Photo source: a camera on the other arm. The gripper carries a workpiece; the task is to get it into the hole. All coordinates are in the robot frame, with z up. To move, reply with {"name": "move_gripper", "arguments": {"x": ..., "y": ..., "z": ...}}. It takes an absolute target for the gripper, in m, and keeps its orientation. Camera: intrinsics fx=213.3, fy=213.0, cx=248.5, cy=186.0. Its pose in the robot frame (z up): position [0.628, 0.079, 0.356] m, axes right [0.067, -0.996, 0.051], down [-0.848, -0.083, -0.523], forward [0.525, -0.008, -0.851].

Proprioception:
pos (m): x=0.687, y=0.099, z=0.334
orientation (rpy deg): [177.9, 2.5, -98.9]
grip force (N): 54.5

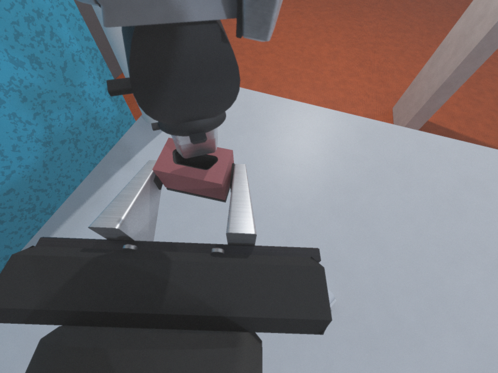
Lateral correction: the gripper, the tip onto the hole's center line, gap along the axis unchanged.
{"name": "move_gripper", "arguments": {"x": 0.685, "y": 0.102, "z": 0.334}}
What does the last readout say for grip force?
54.5 N
